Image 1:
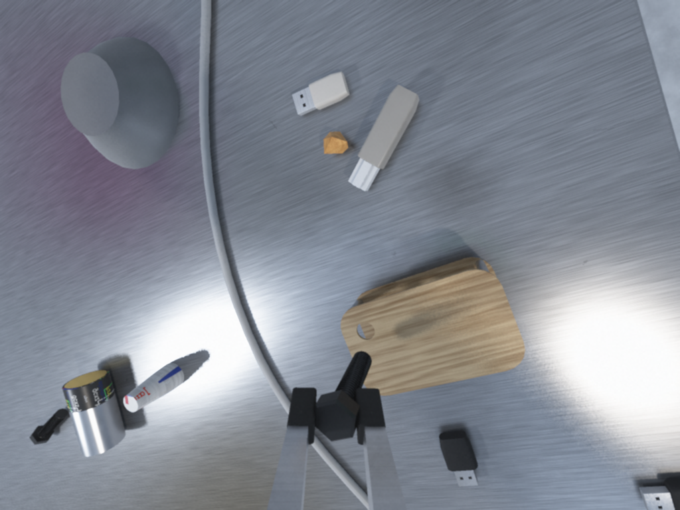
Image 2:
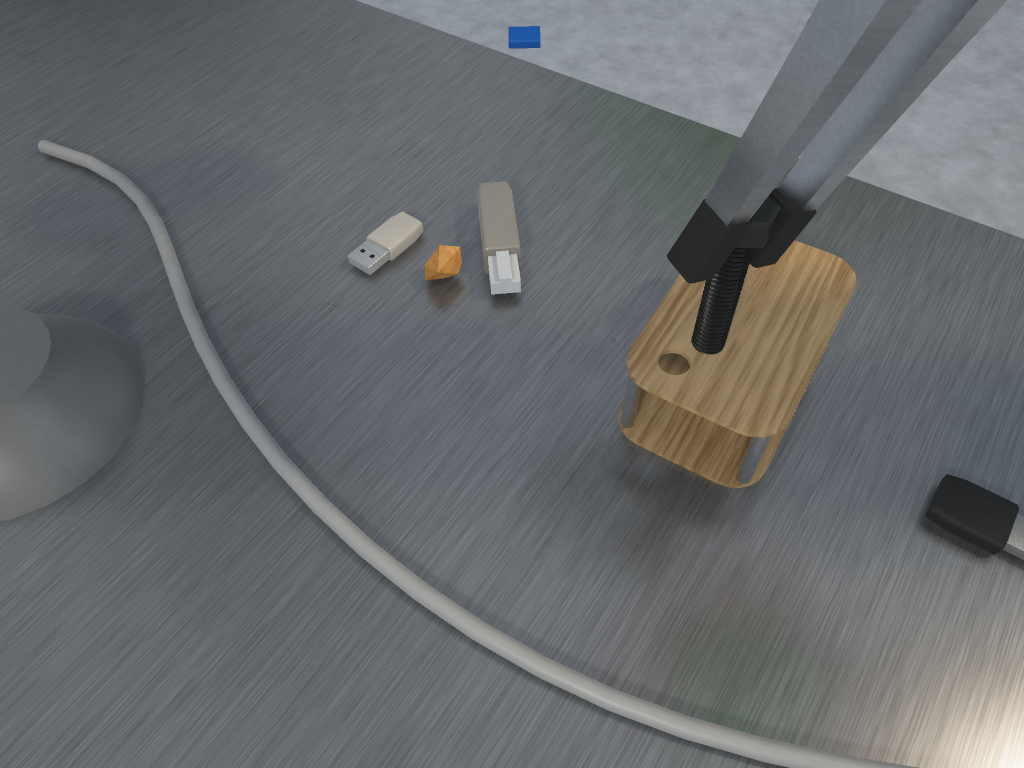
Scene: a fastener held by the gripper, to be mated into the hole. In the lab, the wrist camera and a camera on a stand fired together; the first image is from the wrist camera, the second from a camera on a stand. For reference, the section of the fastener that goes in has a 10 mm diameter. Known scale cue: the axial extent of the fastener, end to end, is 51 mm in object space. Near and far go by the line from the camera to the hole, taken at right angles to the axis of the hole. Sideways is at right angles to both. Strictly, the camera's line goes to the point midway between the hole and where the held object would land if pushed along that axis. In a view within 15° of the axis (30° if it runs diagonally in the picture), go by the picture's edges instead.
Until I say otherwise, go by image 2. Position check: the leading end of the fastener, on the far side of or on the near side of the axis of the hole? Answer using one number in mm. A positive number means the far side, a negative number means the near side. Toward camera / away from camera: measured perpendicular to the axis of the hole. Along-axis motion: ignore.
-3.1
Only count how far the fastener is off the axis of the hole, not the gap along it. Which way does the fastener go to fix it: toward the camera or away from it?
Away from the camera, 3.1 mm.
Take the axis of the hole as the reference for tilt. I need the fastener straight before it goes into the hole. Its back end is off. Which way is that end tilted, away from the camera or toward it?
Away from the camera.
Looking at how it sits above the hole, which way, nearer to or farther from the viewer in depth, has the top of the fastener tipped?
Away from the viewer
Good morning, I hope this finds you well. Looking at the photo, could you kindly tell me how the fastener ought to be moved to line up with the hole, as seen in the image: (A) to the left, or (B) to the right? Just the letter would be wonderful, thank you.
A
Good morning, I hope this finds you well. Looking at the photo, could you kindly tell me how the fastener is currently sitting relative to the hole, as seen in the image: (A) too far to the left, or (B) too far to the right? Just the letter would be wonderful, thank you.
B
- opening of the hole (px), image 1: [365, 331]
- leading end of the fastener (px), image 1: [362, 359]
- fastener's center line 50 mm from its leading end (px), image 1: [334, 420]
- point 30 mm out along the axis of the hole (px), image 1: [350, 356]
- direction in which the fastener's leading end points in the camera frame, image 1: [0.27, -0.16, 0.95]
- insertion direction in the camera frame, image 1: [0.30, -0.18, 0.94]
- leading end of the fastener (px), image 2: [707, 343]
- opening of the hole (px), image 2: [674, 362]
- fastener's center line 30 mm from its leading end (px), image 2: [728, 267]
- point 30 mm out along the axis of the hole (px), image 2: [689, 297]
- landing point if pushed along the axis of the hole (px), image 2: [698, 376]
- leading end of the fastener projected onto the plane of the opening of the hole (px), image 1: [369, 346]
